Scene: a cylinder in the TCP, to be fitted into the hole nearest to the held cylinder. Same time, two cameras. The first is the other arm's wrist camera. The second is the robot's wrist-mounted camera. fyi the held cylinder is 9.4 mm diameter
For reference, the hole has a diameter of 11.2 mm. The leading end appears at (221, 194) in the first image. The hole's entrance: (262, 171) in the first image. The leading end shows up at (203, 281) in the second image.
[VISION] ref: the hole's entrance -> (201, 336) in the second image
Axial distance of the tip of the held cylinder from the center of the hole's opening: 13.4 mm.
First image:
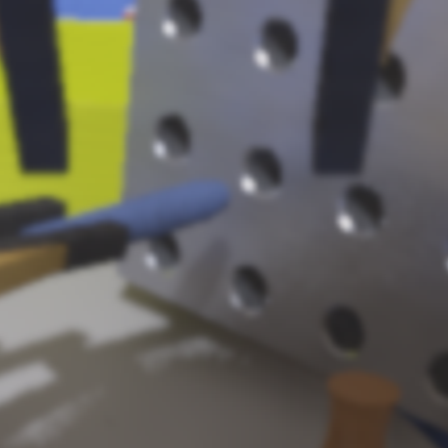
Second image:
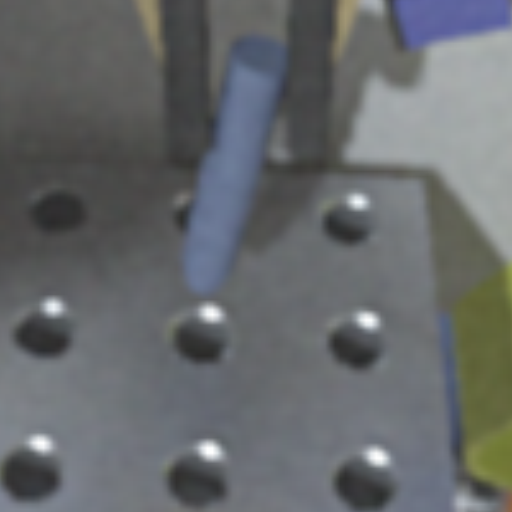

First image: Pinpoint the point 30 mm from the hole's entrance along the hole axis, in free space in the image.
(170, 194)

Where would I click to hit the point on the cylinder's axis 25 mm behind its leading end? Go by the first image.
(132, 221)

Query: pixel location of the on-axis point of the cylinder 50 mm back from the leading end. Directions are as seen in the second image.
(259, 61)

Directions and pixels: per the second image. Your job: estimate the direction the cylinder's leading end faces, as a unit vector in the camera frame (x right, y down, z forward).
[-0.19, 0.60, 0.78]

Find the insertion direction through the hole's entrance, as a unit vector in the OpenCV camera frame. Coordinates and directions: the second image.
[-0.07, 0.53, 0.85]

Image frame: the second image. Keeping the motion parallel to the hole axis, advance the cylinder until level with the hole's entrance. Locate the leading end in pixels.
(200, 323)

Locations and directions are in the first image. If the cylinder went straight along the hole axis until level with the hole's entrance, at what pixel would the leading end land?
(260, 184)

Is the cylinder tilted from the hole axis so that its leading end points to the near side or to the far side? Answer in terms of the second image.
near side

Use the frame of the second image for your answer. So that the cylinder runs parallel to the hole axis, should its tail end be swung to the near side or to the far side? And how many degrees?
near side, 5.9°

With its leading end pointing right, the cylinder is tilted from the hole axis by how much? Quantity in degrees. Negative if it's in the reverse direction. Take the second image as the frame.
-6.7

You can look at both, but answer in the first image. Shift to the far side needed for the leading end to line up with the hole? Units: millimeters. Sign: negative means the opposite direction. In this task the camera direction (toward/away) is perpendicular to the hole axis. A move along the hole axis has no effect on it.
-1
